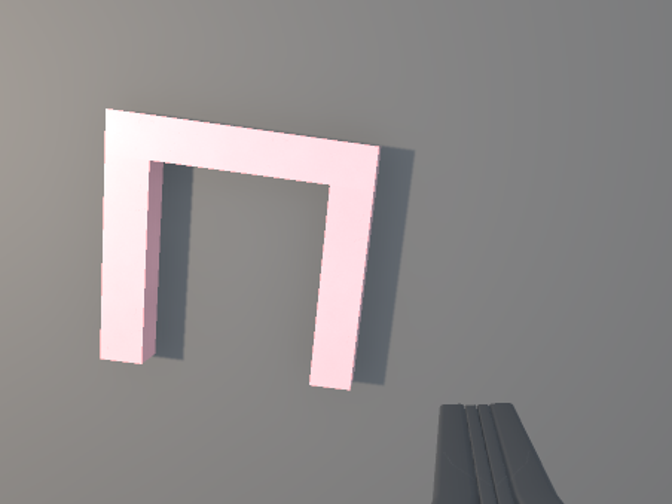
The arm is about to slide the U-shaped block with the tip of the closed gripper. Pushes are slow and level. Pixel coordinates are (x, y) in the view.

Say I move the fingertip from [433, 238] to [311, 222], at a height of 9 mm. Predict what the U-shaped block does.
It slides along with almost no turn.
